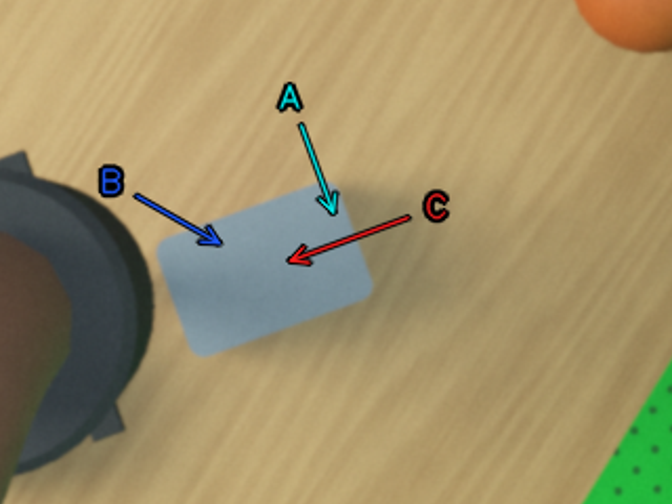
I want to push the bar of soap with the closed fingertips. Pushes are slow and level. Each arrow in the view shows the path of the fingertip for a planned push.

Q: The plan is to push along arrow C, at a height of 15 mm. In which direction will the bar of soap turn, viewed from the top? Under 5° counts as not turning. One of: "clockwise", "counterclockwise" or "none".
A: none
